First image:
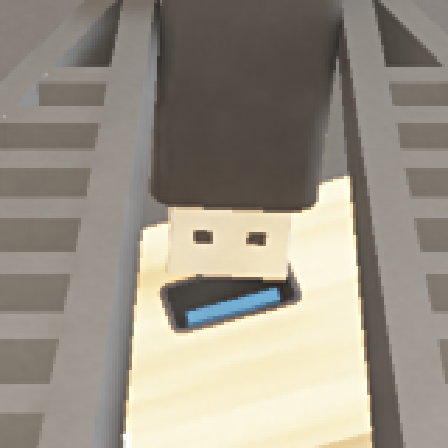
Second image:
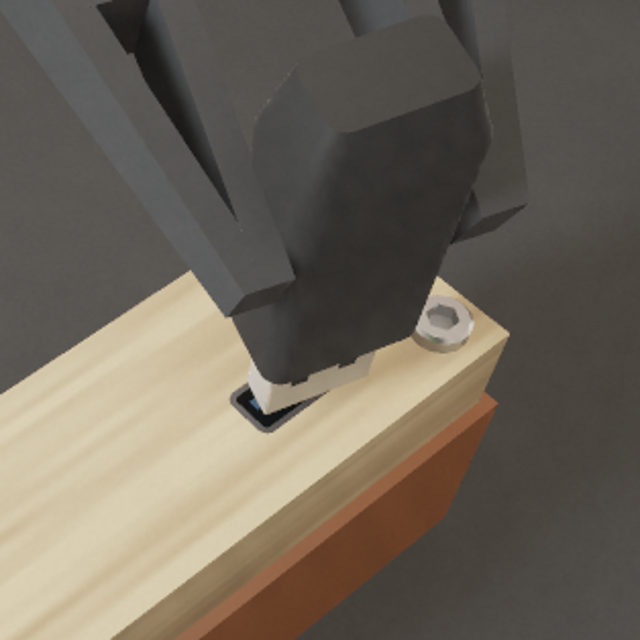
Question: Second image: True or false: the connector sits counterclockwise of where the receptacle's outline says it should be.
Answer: False.
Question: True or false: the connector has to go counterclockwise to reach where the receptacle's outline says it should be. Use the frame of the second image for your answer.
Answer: True.
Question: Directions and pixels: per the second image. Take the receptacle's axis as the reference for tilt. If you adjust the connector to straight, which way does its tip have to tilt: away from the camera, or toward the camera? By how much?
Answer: Toward the camera, 8 degrees
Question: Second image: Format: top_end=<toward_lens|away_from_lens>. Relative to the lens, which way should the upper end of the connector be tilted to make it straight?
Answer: top_end=away_from_lens
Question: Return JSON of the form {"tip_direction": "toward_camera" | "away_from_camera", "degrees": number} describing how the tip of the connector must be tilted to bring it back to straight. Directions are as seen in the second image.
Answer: {"tip_direction": "toward_camera", "degrees": 8}
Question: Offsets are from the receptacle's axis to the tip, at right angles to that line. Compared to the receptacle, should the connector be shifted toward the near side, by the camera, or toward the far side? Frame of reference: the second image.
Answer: Toward the far side, 1.2 mm.
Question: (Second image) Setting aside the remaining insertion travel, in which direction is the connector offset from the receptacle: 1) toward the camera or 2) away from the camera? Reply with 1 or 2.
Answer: 1
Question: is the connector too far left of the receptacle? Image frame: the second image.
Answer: no
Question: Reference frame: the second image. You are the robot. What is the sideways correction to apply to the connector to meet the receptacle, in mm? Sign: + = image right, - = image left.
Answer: -1.4 mm
